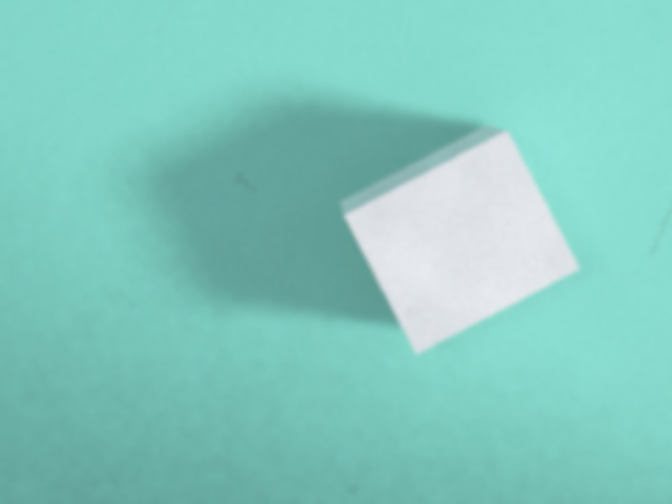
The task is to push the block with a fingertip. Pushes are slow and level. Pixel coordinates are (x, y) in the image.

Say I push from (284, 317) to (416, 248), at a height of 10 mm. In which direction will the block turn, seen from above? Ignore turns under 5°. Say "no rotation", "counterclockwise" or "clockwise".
no rotation
